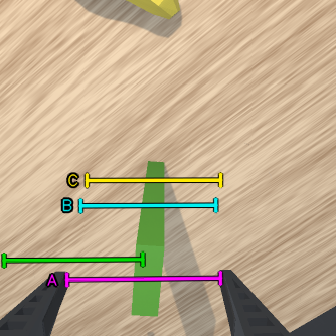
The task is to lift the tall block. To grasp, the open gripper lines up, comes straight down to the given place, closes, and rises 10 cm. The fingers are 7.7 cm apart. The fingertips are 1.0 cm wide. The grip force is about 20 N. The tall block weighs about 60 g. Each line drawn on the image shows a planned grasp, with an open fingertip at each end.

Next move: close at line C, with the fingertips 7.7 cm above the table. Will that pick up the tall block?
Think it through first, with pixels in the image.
Open fingertips: [86, 180] and [220, 180]
Way in: clear.
Between the pads: nothing. They close 1.0 cm to the side of it.
Answer: No
